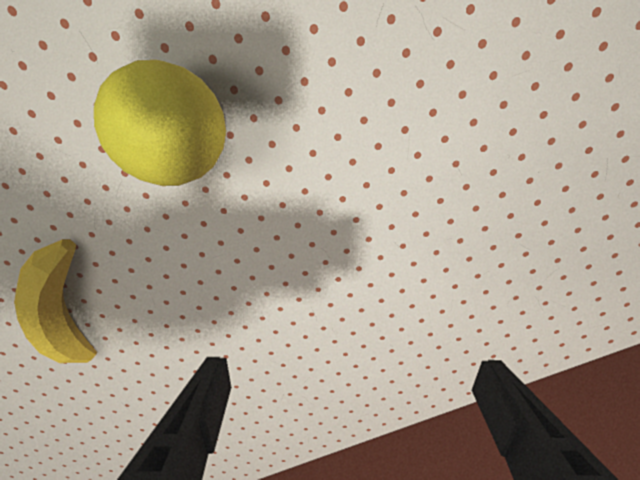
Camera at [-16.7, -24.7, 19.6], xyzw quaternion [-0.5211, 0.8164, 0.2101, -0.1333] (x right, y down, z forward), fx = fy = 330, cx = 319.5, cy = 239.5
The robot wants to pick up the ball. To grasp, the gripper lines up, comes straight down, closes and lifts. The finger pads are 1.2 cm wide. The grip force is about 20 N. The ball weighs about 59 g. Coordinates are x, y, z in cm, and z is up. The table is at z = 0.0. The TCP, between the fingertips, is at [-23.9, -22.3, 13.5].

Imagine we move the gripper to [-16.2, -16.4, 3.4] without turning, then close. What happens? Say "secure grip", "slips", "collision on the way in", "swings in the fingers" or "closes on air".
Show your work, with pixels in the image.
Open fingertips: [87, 130] and [228, 133]
Their height above the table: 3.4 cm
Way in: clear.
The fingers overlap it by 2.3 cm from their tips.
Width at the pads: 5.4 cm
Once gripped, the pads press on it about 10° from head-on.
Weight: about 59 g
Center of mass: [164, 126], 0.2 cm horizontally from the middle of where it's gripped
The pads can hold that.
Answer: secure grip

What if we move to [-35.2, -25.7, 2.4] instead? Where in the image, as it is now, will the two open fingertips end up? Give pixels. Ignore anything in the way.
[398, 326] and [494, 327]
